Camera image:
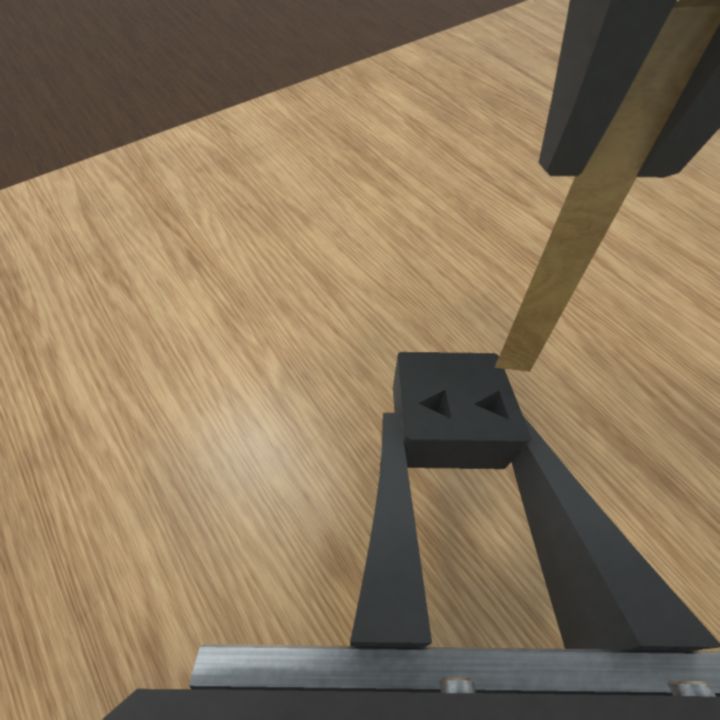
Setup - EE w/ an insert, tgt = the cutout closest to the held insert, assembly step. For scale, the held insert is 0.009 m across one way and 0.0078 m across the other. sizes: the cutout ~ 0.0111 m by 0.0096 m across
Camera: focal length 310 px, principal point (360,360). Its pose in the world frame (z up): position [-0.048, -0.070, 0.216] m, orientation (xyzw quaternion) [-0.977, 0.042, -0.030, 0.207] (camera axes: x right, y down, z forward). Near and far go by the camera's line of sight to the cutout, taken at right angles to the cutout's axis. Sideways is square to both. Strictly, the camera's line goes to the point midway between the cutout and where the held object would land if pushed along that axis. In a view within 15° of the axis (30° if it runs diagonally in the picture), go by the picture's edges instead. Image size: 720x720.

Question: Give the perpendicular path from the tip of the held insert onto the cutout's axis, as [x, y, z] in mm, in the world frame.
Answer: [0.7, -1.6, 0.5]

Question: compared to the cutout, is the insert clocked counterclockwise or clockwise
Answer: counterclockwise

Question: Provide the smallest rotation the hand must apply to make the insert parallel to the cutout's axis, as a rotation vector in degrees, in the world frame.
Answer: [2, 2, -1]

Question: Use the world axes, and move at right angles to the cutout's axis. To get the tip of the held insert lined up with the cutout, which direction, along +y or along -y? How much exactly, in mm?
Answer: -y, 1.6 mm

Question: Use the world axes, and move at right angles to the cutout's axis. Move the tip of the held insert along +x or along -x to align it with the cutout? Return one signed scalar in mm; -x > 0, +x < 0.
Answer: -0.7

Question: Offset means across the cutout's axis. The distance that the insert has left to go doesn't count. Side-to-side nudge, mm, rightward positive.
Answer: 1.6 mm

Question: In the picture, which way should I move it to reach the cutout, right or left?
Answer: right

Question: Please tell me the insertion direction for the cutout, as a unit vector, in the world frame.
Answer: [0.00, -0.31, -0.95]

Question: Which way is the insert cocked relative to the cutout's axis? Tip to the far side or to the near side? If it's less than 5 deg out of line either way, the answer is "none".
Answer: none

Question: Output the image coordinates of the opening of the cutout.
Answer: (494,404)

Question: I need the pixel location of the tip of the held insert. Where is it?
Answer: (510,364)

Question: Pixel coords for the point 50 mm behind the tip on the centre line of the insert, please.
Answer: (610,149)

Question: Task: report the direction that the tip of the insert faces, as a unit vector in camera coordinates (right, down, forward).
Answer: [0.02, 0.70, 0.72]

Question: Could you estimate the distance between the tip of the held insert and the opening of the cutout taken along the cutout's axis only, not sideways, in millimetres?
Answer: 17.3 mm

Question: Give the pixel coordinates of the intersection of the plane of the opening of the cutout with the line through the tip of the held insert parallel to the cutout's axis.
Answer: (489,400)
